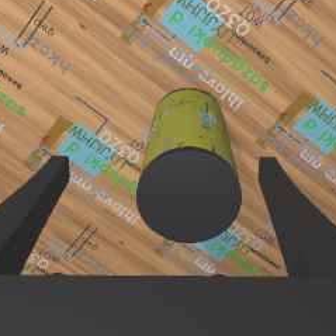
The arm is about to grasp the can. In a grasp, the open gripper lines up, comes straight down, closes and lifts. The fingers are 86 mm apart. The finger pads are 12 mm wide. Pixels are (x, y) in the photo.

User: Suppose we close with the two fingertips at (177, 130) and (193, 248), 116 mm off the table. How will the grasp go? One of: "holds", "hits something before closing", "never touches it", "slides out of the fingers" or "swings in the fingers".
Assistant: holds
